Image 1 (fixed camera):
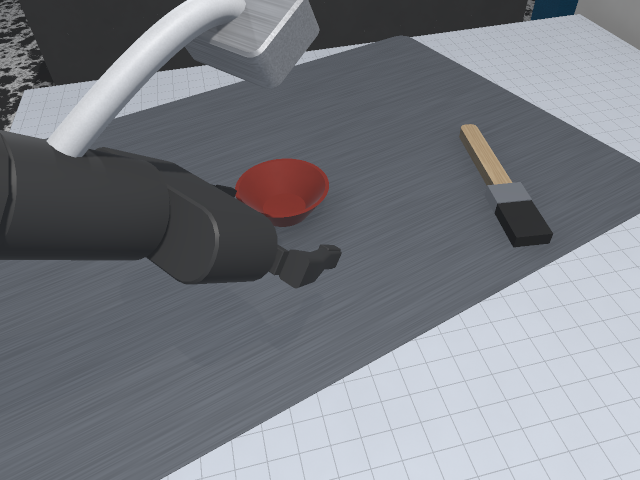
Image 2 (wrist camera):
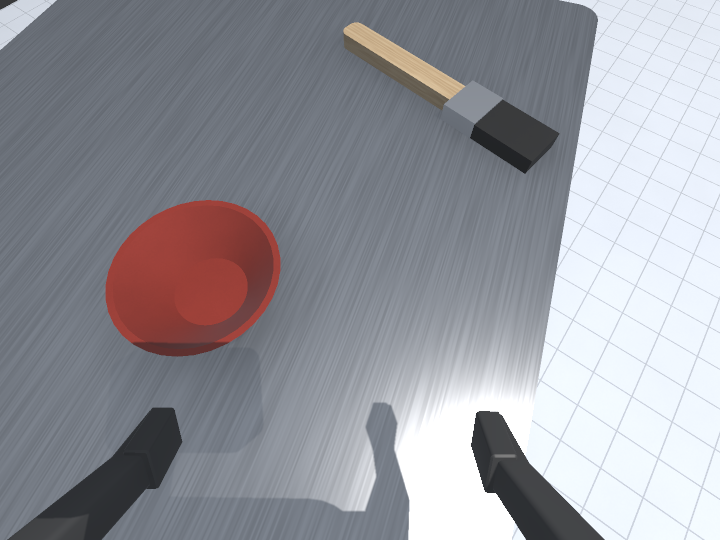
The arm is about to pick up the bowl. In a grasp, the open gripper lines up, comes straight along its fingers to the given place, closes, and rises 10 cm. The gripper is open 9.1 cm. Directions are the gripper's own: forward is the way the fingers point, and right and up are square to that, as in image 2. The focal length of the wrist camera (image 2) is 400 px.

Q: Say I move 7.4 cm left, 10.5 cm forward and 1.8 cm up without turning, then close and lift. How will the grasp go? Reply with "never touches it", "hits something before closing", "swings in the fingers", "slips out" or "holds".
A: holds

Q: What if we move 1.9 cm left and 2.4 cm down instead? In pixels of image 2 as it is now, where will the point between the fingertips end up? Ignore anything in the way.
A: [272, 479]

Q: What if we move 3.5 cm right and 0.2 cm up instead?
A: [438, 423]
